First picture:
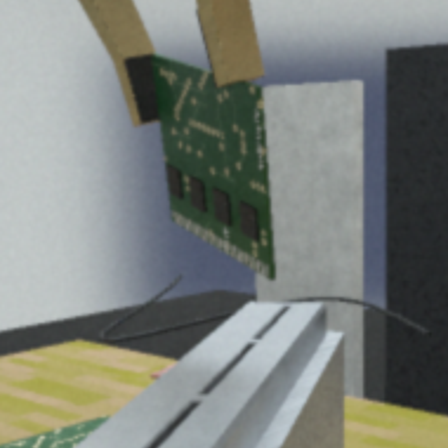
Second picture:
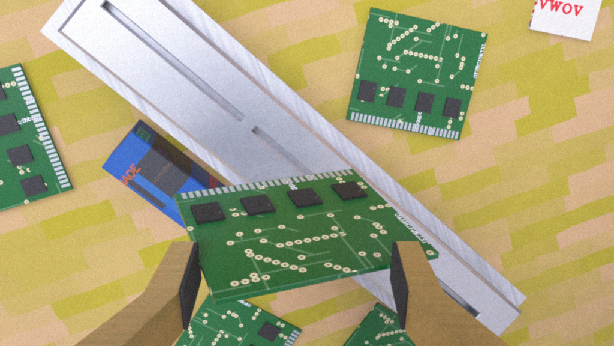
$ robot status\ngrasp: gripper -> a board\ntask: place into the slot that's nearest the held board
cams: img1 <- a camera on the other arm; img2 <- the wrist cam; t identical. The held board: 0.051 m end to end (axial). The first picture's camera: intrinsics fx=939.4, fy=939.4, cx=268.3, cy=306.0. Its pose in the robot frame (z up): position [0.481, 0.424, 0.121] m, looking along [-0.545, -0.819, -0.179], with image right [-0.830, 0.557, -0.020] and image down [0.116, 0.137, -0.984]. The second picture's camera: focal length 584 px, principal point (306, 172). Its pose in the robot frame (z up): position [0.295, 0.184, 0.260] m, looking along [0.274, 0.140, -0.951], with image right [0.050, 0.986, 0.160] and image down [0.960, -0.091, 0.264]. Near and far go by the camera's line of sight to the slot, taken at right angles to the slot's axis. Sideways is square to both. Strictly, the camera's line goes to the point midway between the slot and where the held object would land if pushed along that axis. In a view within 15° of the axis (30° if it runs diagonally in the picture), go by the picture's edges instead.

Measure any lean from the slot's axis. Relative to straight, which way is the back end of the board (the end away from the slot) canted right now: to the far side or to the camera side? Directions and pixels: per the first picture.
Camera side
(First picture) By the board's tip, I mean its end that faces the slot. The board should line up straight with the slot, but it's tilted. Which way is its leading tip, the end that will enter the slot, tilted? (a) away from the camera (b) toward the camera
a
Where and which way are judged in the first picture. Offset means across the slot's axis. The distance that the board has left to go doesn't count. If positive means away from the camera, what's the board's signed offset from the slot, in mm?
+21.1 mm
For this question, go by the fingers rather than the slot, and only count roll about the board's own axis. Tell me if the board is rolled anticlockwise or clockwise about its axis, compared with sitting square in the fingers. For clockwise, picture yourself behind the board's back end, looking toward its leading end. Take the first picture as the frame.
Clockwise
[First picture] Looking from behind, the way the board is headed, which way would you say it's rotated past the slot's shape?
Counterclockwise.
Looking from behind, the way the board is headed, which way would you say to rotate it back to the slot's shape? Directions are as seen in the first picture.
Clockwise.
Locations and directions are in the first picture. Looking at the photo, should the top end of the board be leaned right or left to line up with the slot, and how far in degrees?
Right, 3.6°
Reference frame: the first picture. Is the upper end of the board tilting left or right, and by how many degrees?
Left, 3.6 degrees
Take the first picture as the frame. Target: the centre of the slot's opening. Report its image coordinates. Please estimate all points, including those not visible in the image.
(230, 365)
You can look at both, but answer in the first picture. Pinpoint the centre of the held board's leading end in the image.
(219, 248)
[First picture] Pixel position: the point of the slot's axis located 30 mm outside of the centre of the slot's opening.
(227, 253)
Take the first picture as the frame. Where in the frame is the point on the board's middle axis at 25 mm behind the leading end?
(211, 163)
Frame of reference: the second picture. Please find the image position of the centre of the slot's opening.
(314, 179)
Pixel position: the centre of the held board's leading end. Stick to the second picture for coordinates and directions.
(267, 182)
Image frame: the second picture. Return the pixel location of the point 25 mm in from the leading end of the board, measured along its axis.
(296, 223)
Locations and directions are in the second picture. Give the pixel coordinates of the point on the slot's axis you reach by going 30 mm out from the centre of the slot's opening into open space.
(331, 206)
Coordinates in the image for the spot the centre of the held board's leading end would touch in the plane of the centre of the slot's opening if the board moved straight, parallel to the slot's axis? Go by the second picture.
(259, 159)
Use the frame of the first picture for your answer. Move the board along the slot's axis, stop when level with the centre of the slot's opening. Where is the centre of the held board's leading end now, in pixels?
(222, 348)
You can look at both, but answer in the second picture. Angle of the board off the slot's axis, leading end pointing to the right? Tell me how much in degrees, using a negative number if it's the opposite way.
-6.7
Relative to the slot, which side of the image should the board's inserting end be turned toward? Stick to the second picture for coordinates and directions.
Right
